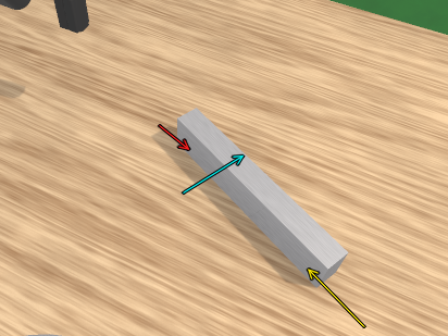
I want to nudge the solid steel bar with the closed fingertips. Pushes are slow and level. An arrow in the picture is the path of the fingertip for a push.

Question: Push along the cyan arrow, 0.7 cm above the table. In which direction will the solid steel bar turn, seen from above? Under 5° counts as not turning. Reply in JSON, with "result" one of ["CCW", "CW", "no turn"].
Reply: {"result": "CW"}
